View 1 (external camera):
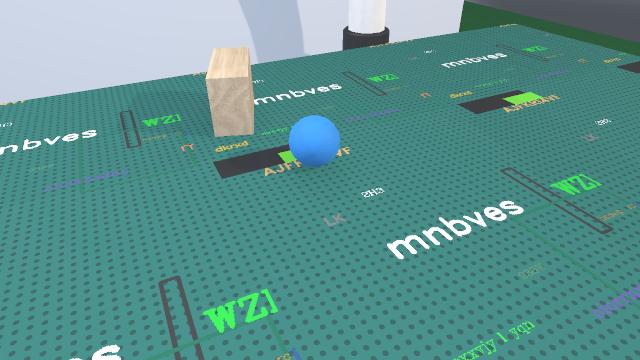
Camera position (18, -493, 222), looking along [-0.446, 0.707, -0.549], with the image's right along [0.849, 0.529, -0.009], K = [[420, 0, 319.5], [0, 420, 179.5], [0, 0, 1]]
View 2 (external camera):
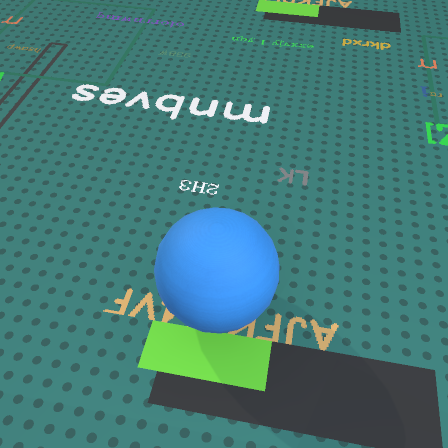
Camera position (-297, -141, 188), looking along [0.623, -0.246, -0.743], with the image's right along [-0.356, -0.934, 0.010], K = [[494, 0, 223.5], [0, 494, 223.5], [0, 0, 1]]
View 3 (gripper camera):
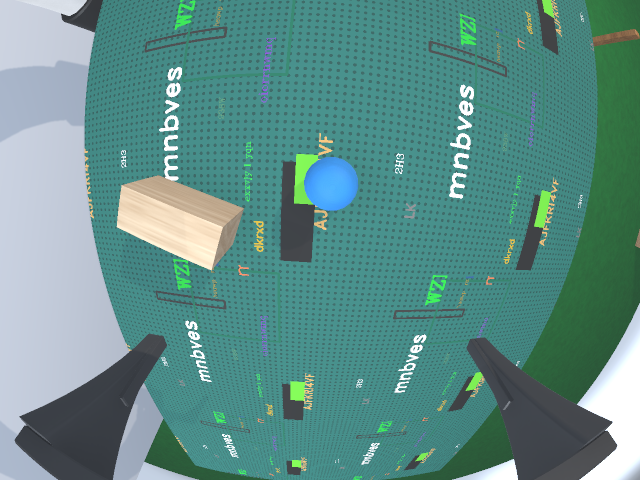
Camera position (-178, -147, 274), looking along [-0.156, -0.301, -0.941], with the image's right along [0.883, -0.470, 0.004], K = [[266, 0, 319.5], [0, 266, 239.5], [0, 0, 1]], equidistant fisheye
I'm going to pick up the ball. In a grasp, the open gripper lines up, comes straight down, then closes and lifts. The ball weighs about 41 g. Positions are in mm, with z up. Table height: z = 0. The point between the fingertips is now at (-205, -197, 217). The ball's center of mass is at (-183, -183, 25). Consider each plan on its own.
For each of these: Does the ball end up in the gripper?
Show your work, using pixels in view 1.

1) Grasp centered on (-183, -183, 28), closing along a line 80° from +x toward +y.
Open fingertips: (277, 157) and (346, 122)
Their height above the table: 28 mm
Way in: clear.
The fingers overlap it by 22 mm from their tips.
Width at the pads: 49 mm
Once gripped, the pads press on it about 10° from head-on.
Weight: about 41 g
Center of mass: (314, 141), 1 mm horizontally from the middle of where it's gripped
The pads can hold that.
Answer: Yes

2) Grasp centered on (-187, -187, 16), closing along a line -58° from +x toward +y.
Open fingertips: (307, 177) and (310, 128)
Their height above the table: 16 mm
Way in: clear.
The fingers overlap it by 35 mm from their tips.
Width at the pads: 49 mm
Once gripped, the pads press on it about 10° from head-on.
Weight: about 41 g
Center of mass: (314, 141), 5 mm horizontally from the middle of where it's gripped
The pads can hold that.
Answer: Yes
